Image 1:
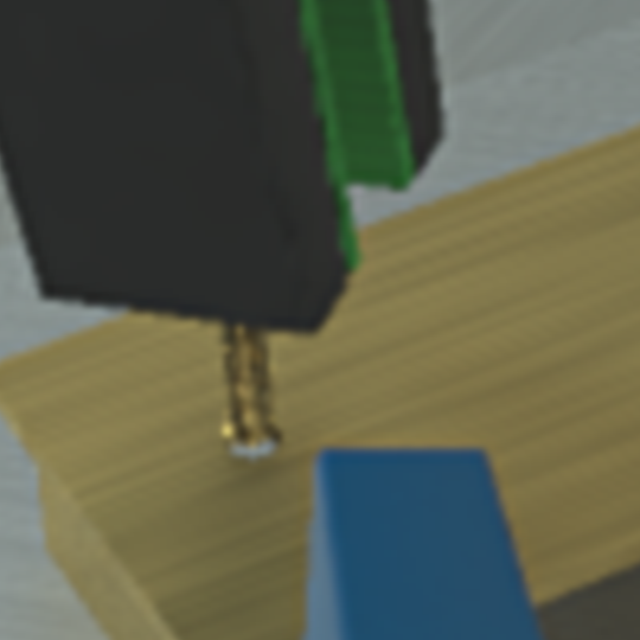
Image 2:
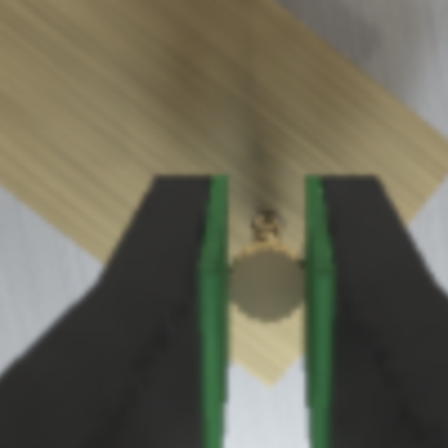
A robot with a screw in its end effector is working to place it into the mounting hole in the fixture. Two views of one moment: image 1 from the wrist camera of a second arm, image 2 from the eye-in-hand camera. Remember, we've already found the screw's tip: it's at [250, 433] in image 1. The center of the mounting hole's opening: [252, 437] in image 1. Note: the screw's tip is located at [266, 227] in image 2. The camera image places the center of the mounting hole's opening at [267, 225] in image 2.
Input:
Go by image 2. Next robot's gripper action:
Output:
It's lined up and straight, so push it straight in.
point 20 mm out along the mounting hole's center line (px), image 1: [240, 187]
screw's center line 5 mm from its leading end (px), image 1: [247, 374]
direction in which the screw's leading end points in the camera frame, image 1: [0.08, 0.79, 0.61]
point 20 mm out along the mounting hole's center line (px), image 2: [267, 272]
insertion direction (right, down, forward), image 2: [0.00, -0.15, 0.99]
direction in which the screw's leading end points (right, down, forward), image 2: [0.00, -0.15, 0.99]
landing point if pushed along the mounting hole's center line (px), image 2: [266, 226]
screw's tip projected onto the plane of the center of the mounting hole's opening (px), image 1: [250, 435]
